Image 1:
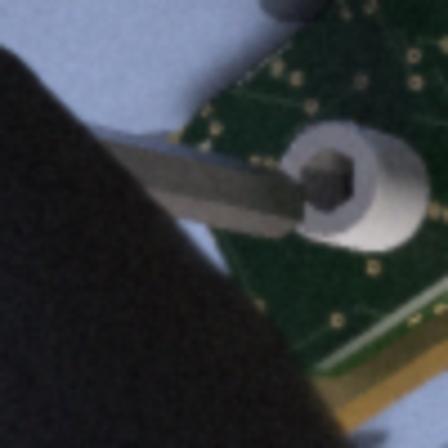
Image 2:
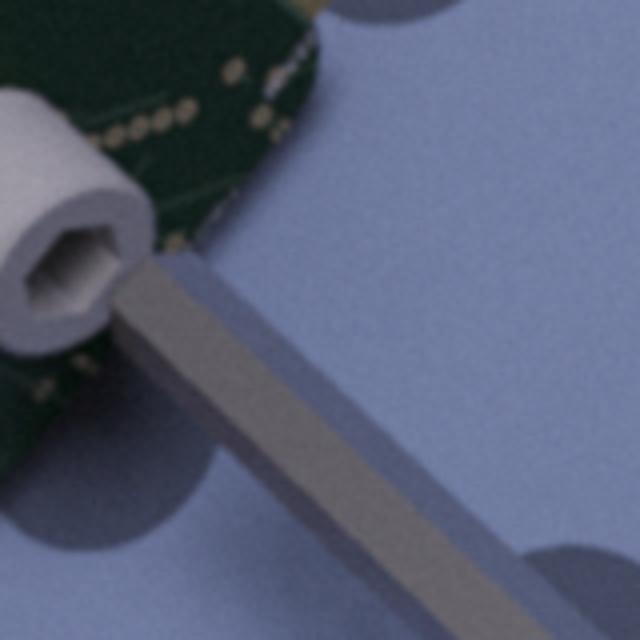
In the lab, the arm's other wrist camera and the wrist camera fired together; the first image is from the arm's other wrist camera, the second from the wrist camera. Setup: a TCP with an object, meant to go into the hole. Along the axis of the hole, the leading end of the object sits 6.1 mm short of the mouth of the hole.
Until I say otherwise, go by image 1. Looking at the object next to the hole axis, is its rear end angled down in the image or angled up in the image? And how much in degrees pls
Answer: Down, 1 degree
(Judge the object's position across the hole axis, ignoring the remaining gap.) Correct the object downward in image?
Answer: No
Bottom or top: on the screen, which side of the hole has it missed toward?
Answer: bottom
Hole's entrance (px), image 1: [327, 180]
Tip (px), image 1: [281, 204]
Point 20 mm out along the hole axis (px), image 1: [198, 146]
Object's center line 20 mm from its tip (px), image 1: [147, 175]
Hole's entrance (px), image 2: [73, 271]
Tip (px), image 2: [150, 293]
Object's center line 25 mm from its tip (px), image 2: [467, 595]
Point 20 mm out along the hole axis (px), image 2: [317, 503]
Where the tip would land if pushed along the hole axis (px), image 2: [76, 224]
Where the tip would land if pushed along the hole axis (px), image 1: [319, 213]
